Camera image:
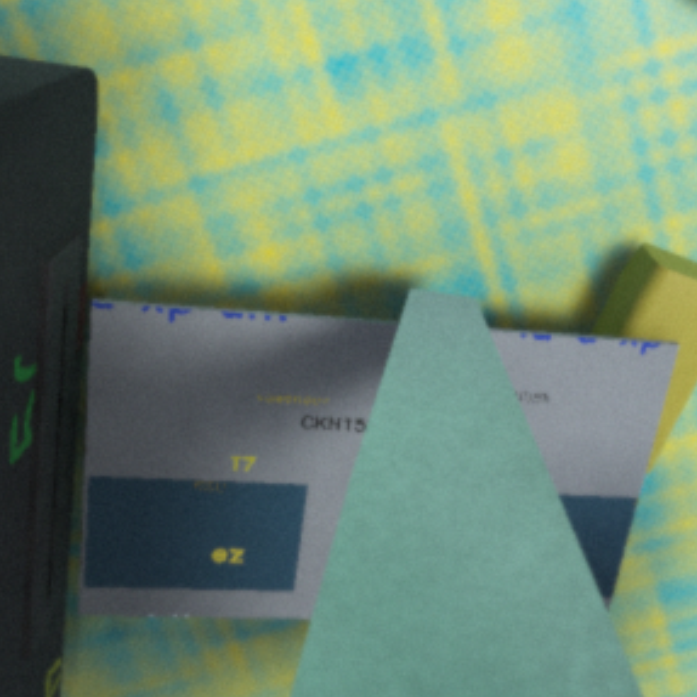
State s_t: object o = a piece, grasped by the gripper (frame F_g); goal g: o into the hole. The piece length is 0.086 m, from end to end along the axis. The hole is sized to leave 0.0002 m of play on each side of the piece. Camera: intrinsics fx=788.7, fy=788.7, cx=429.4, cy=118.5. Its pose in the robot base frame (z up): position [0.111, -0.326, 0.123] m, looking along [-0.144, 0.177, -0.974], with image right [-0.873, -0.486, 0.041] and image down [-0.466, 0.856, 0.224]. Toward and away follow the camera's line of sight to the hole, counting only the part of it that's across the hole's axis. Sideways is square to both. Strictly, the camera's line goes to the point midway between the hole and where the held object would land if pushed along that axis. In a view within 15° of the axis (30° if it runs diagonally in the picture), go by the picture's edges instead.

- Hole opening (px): (57, 448)
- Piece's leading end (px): (84, 466)
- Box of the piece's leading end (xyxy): [77, 308, 92, 608]
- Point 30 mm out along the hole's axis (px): (261, 470)
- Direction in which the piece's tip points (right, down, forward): [-0.98, -0.11, -0.15]
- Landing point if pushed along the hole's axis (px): (50, 462)

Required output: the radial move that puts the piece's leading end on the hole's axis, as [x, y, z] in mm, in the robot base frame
[0.3, -0.8, -2.1]

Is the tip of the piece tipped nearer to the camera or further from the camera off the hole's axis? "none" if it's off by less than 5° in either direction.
none

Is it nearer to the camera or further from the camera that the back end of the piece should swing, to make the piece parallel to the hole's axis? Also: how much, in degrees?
4° nearer

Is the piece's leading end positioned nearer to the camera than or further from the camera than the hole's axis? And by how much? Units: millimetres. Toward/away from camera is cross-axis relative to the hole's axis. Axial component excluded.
1.1 mm nearer

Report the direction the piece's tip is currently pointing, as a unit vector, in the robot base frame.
[0.93, 0.35, 0.09]

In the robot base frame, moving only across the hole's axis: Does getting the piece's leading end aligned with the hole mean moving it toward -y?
Yes

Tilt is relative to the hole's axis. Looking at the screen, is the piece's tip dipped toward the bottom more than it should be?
Yes

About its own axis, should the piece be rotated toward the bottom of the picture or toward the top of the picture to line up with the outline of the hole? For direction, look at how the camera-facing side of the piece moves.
Up
